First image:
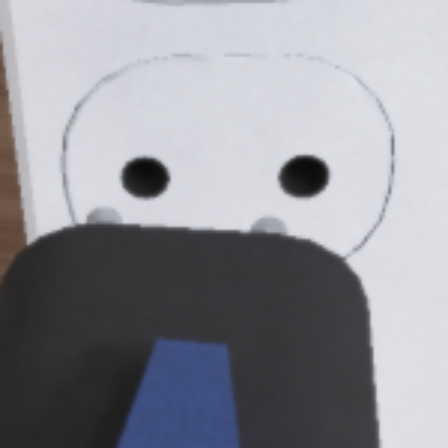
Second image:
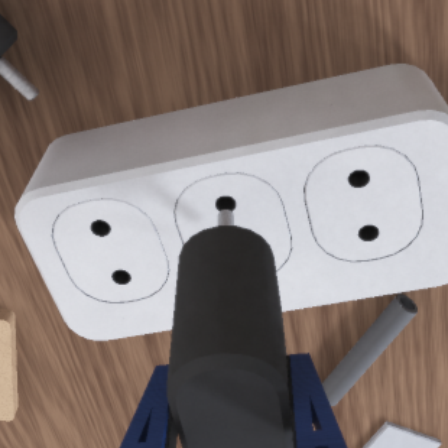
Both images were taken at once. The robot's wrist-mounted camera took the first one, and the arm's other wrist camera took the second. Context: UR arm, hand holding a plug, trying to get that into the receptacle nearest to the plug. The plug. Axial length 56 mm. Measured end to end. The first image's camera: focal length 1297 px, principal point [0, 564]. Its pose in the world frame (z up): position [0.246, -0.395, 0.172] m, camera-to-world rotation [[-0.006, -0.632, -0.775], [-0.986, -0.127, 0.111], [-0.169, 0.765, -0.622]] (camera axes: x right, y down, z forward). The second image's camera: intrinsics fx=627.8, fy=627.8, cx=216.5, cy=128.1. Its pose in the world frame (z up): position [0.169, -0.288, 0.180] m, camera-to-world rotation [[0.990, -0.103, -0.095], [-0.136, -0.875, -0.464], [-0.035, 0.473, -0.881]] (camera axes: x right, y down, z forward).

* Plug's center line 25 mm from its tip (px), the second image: [231, 311]
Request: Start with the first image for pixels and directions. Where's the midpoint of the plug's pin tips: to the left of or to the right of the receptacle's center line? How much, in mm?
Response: 3.7 mm left
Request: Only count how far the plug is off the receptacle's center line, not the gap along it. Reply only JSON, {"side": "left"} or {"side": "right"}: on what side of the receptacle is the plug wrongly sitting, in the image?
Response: {"side": "left"}
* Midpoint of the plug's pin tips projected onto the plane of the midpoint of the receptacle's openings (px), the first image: [192, 176]
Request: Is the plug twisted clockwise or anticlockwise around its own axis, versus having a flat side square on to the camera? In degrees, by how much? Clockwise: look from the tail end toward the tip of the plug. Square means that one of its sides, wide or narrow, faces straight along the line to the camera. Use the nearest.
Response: 2° clockwise
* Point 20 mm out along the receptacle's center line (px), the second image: [232, 277]
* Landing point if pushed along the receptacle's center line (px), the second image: [231, 220]
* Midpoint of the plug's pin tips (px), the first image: [186, 225]
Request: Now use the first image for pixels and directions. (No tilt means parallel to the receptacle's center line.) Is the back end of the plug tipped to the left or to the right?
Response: right
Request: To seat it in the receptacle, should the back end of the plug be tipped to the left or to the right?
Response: left
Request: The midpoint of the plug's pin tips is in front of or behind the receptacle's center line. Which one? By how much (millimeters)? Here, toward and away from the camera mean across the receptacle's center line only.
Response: 0.1 mm behind
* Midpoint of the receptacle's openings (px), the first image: [223, 177]
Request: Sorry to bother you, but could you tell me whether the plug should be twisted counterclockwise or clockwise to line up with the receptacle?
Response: Counterclockwise
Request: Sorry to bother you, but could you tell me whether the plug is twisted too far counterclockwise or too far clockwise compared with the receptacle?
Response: Clockwise
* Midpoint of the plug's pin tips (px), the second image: [231, 242]
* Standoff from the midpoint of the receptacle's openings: 9.9 mm
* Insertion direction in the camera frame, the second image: [0.03, -0.47, 0.88]
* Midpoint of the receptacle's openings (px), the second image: [233, 230]
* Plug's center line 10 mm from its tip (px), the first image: [182, 277]
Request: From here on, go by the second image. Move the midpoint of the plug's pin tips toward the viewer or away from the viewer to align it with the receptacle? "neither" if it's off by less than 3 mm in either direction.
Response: Away
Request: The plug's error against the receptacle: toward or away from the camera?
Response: Toward
